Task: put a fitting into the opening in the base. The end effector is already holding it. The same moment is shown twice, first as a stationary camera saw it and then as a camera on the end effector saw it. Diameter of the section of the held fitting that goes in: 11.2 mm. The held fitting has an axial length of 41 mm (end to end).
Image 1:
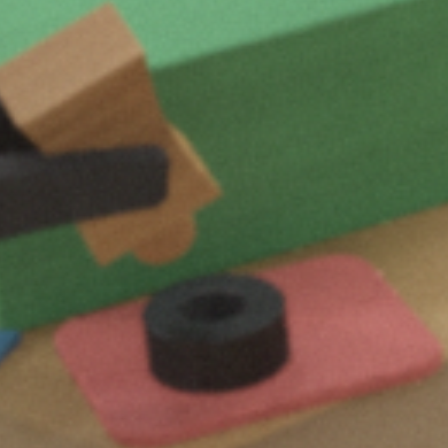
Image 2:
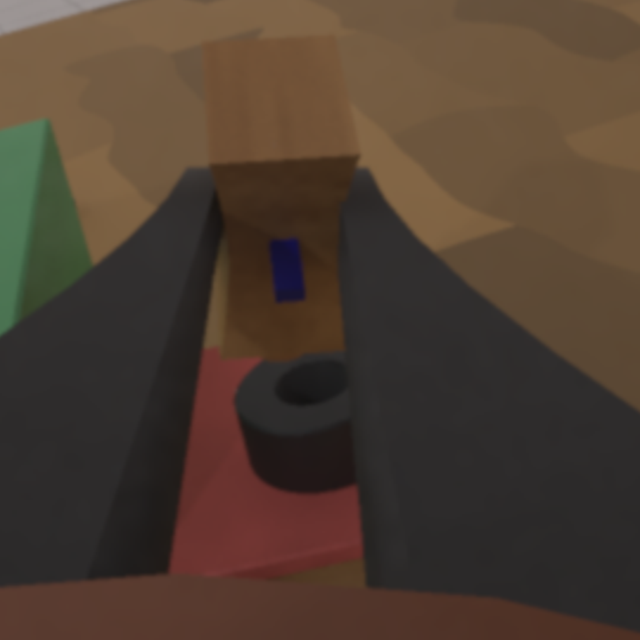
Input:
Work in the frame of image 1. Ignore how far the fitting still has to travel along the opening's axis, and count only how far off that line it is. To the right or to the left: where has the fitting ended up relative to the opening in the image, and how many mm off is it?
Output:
To the left, 6 mm

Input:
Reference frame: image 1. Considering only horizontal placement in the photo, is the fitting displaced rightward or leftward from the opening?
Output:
It's displaced leftward.

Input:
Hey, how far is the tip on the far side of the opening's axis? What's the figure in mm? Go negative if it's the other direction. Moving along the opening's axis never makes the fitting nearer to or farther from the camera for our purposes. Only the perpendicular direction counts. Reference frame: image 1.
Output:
1

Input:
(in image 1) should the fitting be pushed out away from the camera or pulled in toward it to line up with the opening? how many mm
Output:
pulled in toward the camera, 1 mm

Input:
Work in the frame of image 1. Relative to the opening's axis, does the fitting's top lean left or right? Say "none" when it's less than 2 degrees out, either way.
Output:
Left

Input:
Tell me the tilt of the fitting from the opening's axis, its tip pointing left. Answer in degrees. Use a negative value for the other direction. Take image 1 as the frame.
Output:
-17

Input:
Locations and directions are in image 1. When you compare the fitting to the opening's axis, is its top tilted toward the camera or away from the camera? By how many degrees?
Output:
16 degrees toward

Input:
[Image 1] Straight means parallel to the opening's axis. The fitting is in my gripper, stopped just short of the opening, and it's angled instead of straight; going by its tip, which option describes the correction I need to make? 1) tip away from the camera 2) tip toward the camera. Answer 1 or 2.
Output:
2
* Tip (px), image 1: x=166, y=241
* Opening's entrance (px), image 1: x=213, y=305
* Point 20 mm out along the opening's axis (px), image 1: x=200, y=196
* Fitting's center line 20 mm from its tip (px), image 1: x=118, y=157
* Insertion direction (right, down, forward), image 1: [0.09, 0.92, 0.39]
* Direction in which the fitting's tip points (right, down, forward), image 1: [0.35, 0.71, 0.62]
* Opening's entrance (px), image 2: x=313, y=381
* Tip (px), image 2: x=278, y=332
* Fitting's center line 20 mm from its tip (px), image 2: x=277, y=227
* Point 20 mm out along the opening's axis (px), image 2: x=283, y=258
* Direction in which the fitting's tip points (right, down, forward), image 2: [0.00, 0.80, 0.60]
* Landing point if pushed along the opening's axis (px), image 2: x=297, y=408
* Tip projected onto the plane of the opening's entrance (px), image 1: x=174, y=307
